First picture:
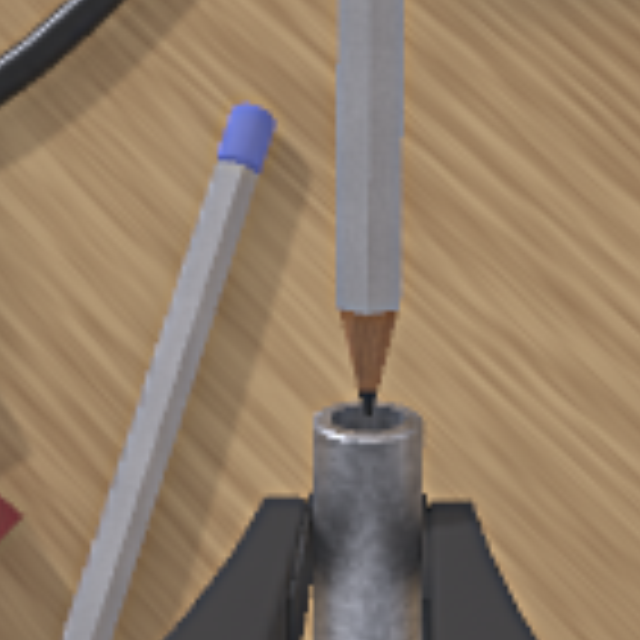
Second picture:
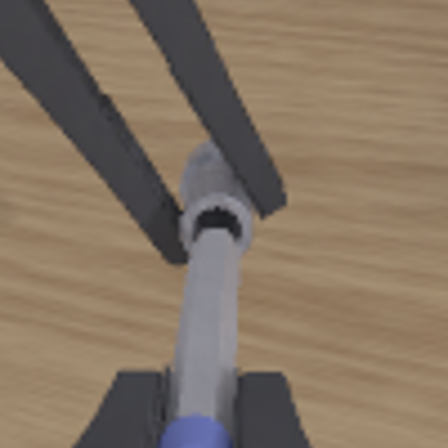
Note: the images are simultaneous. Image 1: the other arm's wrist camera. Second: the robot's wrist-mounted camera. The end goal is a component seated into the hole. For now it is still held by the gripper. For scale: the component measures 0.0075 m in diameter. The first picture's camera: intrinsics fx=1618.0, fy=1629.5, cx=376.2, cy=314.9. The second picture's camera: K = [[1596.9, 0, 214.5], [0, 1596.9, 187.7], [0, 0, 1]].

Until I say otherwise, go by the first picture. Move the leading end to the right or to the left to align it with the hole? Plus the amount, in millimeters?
0 mm
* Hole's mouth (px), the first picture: (367, 418)
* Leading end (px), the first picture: (367, 415)
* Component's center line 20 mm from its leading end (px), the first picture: (369, 230)
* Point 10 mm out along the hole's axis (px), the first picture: (368, 327)
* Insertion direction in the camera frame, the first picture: [-0.01, 0.96, 0.30]
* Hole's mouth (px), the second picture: (217, 231)
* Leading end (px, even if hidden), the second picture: (216, 231)
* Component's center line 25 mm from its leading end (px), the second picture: (213, 271)
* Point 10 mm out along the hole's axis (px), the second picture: (215, 246)
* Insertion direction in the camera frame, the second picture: [0.02, -0.21, 0.98]
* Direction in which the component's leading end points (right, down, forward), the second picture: [0.02, -0.21, 0.98]
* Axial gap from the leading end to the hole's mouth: 0 mm
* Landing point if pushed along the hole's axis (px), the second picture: (217, 231)
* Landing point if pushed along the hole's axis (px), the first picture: (367, 418)
